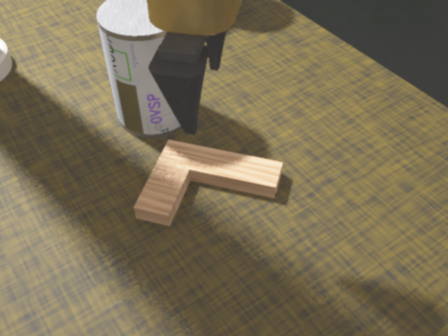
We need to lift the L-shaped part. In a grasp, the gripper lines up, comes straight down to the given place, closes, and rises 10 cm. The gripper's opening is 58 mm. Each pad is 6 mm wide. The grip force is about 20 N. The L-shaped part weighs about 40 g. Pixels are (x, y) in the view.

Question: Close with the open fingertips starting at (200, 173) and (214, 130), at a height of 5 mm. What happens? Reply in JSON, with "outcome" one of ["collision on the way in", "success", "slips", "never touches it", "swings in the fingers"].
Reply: {"outcome": "collision on the way in"}
